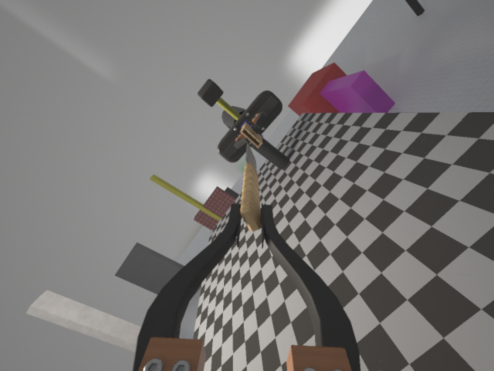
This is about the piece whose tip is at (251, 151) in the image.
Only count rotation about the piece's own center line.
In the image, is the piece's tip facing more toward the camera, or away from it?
Away
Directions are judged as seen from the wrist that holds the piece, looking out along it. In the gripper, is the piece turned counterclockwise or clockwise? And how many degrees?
25 degrees counterclockwise
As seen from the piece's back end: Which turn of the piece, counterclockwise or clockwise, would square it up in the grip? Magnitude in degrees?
25 degrees clockwise
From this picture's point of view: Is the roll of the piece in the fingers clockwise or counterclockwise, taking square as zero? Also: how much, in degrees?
25 degrees counterclockwise
